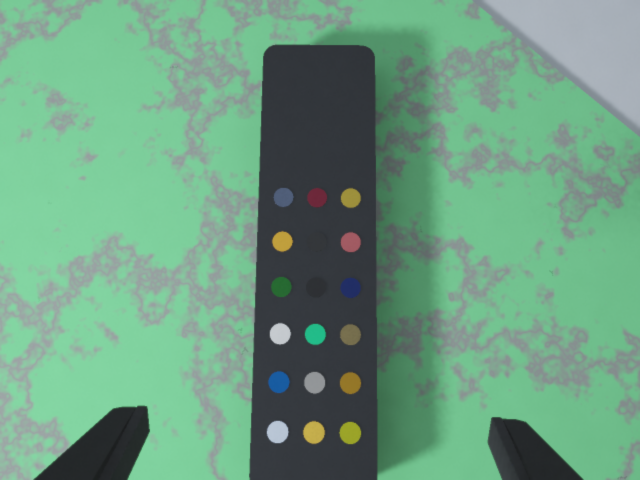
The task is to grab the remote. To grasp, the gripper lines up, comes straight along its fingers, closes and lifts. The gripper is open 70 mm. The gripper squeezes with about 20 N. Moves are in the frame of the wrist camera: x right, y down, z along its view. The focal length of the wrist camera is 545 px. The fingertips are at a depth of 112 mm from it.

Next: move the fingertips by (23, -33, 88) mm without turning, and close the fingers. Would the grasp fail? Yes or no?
Yes

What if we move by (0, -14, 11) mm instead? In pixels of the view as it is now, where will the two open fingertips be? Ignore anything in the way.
(164, 339) and (473, 349)

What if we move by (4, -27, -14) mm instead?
(148, 295) and (534, 306)
